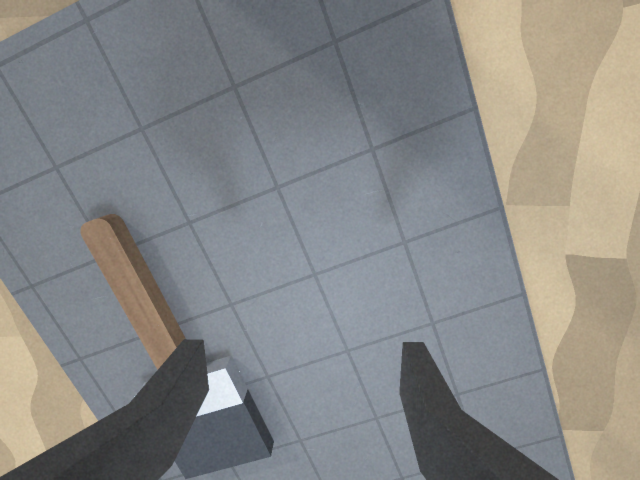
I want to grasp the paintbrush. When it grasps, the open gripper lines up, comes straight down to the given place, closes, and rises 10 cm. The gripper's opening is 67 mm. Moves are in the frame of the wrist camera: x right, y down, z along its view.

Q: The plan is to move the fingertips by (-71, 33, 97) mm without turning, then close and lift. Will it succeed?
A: Yes
